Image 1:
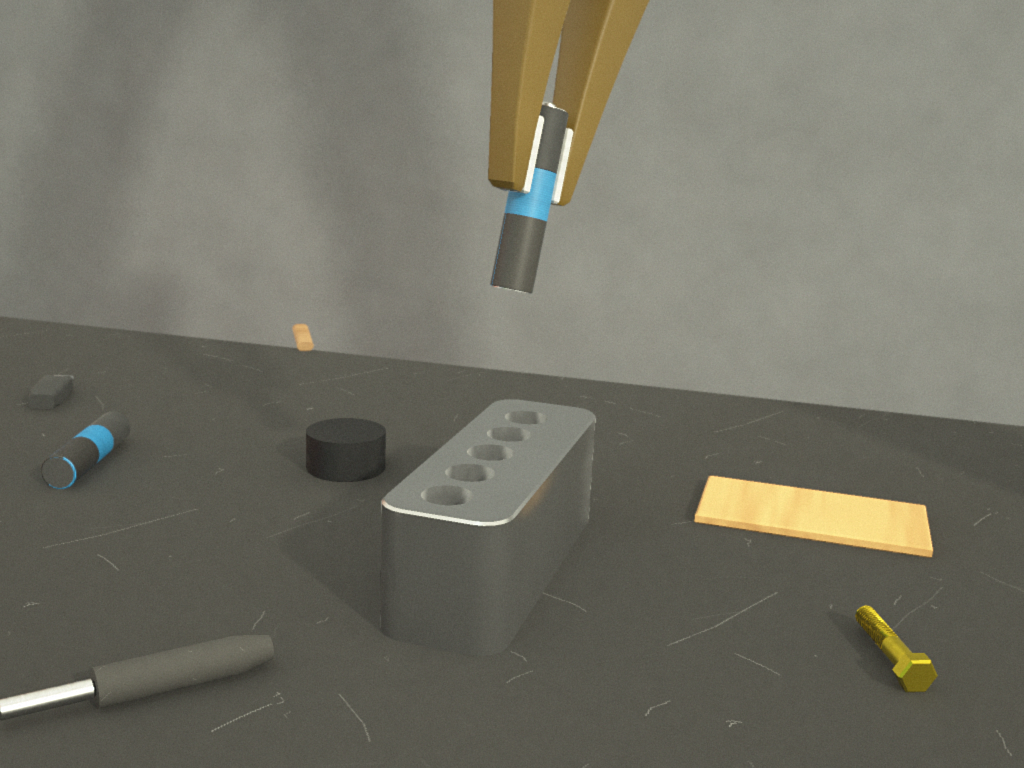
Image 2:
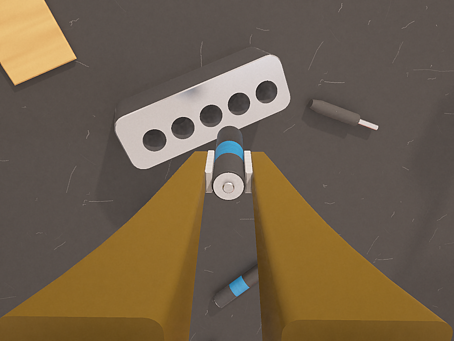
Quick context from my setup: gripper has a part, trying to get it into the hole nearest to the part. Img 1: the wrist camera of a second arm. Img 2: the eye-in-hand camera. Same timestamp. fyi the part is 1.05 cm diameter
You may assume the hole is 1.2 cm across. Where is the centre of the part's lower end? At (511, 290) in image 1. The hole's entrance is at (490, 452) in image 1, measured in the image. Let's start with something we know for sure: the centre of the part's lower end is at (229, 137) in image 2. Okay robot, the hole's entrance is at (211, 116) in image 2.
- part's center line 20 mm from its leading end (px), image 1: (527, 208)
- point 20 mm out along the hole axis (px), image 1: (493, 376)
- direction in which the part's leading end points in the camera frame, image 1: [-0.20, 0.98, 0.07]
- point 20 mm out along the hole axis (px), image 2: (219, 128)
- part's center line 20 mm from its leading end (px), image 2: (229, 156)
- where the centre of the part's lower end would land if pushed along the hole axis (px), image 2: (209, 109)
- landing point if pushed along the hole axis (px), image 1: (503, 454)
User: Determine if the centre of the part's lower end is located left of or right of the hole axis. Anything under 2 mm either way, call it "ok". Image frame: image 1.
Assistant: right
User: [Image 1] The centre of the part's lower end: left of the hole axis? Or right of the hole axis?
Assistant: right
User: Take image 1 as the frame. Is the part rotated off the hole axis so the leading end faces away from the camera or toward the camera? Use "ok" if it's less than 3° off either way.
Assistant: toward
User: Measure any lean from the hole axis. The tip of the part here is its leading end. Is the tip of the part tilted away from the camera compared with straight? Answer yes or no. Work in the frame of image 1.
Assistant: no
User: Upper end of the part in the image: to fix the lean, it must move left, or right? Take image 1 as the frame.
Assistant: left
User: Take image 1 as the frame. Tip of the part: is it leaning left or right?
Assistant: Left.
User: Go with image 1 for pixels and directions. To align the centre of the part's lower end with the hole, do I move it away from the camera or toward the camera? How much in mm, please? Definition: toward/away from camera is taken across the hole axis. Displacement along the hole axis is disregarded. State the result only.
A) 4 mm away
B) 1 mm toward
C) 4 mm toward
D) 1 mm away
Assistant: D
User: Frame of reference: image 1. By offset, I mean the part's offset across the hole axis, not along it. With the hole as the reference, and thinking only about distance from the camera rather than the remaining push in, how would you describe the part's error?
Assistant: Closer to the camera than the target
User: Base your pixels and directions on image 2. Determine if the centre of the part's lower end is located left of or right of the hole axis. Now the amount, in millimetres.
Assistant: left, 1 mm
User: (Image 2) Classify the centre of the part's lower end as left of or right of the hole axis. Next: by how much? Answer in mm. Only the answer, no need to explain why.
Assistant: left, 1 mm
